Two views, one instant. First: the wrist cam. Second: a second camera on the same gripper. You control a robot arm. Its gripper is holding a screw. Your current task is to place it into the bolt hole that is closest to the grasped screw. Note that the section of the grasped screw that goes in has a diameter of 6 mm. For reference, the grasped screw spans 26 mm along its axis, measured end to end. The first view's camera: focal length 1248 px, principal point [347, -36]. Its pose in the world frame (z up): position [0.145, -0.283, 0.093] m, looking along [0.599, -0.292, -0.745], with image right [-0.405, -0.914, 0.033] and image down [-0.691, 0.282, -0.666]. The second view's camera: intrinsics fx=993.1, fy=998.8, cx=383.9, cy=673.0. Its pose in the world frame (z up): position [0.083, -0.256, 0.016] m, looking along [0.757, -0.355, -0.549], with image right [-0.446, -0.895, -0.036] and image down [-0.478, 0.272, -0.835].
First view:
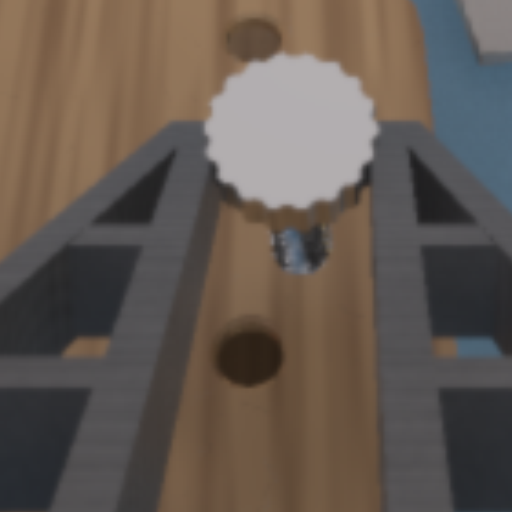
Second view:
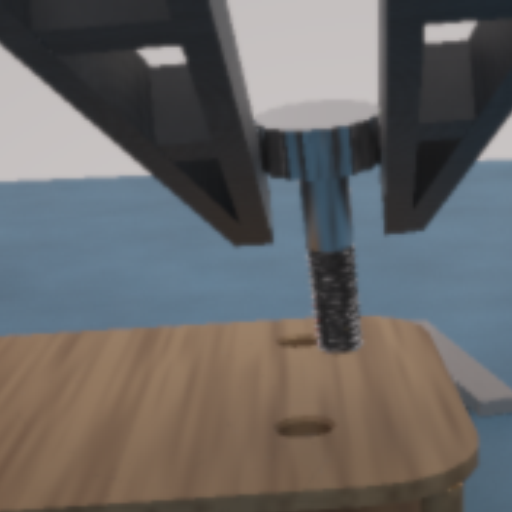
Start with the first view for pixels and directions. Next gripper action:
Tilt the screw's rear end 2 degrees to the right and 7 degrees further from the camera, pivoting on its tip. Move the screw 5 mm to the left and 7 mm nearer to the camera. Then push it straight in.
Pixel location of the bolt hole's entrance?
[250, 351]
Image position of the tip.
[301, 248]
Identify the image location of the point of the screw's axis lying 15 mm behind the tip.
[296, 185]
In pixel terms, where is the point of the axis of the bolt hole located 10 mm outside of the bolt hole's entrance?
[247, 305]
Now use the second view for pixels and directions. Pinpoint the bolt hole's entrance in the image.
[304, 426]
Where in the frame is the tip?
[339, 345]
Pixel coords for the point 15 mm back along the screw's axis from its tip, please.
[327, 222]
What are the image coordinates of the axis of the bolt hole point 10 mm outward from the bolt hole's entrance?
[298, 345]
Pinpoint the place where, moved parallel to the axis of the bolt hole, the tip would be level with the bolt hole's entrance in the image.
[343, 405]
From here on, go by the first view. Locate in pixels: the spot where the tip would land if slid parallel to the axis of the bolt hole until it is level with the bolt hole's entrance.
[301, 284]
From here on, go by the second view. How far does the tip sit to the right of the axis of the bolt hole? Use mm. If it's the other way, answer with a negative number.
+5
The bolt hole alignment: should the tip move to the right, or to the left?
Left
